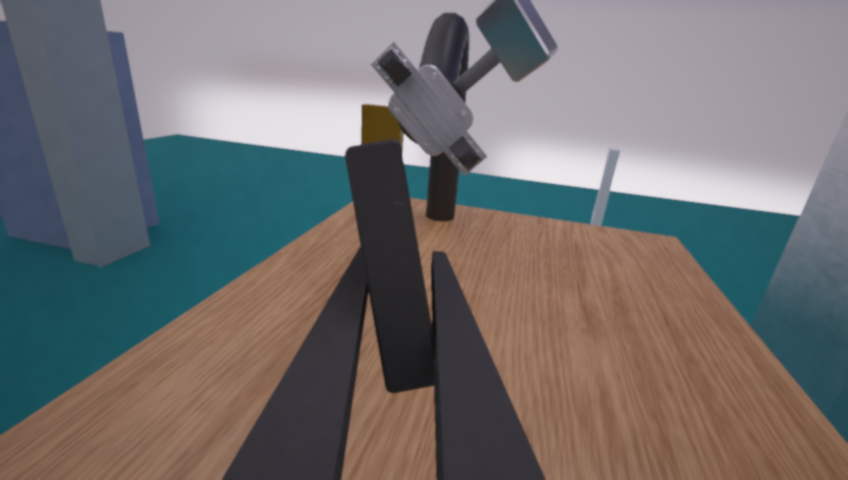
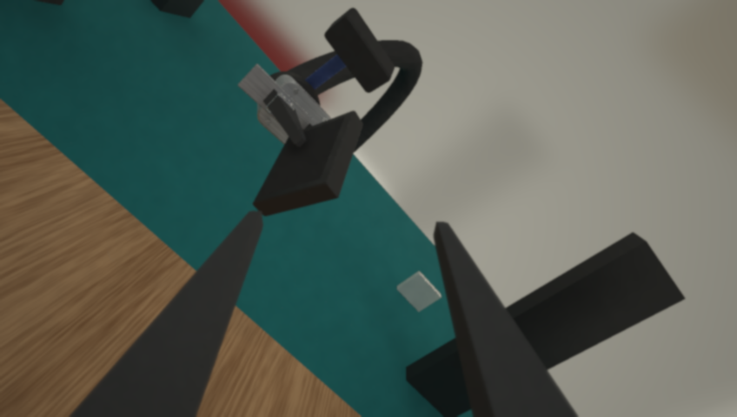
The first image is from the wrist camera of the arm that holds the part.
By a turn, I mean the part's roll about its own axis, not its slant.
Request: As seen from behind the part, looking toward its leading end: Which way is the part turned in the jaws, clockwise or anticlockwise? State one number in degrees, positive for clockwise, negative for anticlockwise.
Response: -13
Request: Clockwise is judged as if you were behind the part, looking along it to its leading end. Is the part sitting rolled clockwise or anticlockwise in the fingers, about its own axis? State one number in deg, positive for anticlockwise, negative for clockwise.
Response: 13
